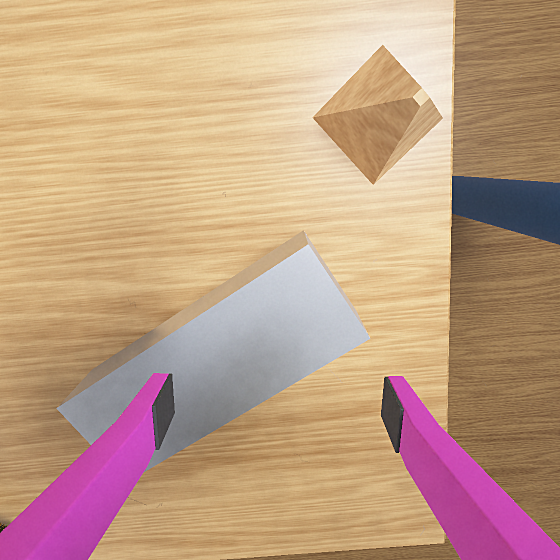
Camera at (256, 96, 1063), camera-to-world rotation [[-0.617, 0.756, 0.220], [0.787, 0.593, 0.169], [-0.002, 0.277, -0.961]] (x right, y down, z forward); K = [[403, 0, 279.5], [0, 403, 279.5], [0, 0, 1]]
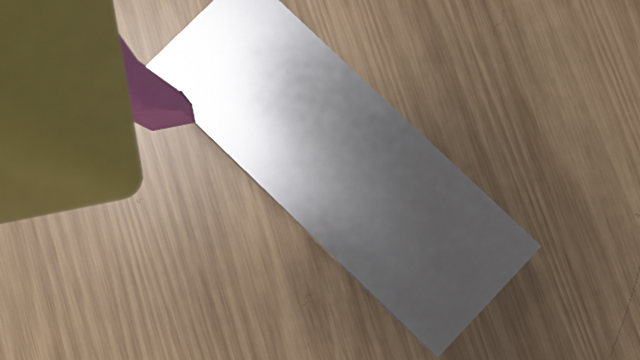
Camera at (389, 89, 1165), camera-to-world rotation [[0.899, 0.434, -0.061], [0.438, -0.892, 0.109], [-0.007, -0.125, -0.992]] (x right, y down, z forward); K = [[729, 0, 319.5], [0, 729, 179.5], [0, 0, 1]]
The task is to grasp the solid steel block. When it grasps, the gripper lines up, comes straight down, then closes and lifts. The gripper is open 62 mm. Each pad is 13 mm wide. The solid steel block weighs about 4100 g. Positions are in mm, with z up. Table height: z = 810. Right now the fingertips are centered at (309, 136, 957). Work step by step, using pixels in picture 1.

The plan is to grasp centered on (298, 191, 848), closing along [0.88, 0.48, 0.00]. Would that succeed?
Open fingertips: (353, 376) and (377, 278)
Their height above the table: 38 mm
Way in: clear.
The fingers overlap it by 9 mm from their tips.
They meet a corner or a slope.
That's too steep for friction to hold.
Answer: No
